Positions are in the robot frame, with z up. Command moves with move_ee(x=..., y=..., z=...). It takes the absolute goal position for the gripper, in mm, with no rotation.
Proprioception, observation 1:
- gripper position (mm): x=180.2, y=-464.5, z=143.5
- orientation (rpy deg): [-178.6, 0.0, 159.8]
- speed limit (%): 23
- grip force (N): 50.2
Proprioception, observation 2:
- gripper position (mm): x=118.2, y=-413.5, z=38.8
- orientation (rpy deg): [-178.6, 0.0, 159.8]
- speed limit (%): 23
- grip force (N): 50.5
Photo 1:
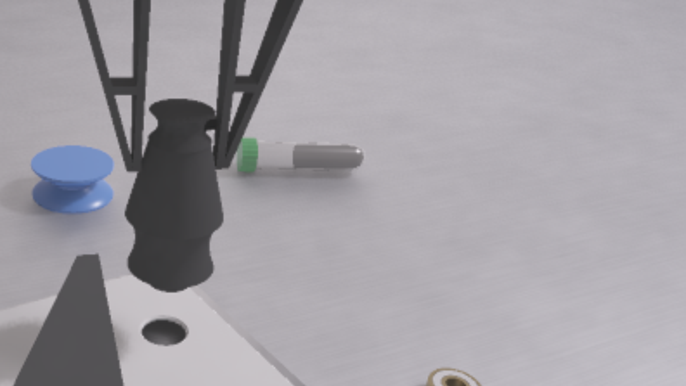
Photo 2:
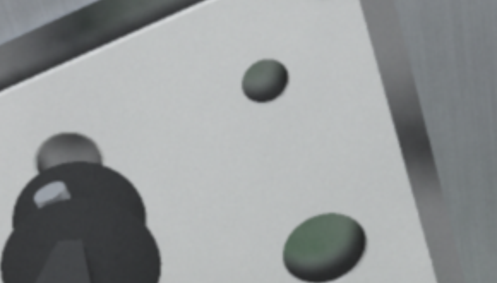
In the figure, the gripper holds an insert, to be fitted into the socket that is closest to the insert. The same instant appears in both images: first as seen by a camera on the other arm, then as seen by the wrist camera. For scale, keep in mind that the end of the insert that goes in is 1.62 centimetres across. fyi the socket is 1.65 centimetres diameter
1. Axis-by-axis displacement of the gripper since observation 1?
x=-62.0, y=51.0, z=-104.7
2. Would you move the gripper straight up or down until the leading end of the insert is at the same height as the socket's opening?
move_ee(x=118.2, y=-413.5, z=15.3)
